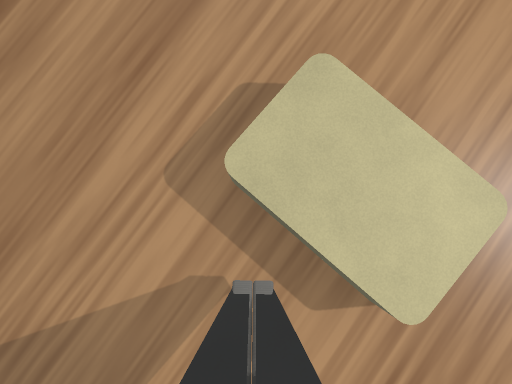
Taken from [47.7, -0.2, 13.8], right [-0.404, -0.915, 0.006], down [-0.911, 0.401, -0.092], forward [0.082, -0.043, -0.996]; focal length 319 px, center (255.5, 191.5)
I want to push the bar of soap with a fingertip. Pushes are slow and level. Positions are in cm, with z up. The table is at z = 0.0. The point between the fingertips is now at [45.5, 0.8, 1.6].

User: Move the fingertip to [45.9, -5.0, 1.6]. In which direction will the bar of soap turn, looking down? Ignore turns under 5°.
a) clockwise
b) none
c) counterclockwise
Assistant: c
